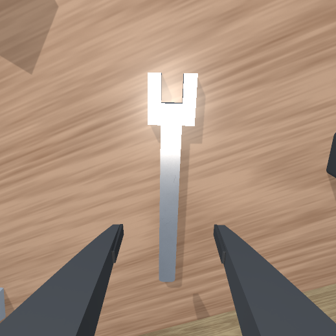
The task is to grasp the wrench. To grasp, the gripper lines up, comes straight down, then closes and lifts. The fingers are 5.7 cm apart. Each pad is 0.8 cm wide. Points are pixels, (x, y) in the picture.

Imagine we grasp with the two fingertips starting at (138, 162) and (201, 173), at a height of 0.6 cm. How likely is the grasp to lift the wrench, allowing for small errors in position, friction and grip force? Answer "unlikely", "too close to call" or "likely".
likely
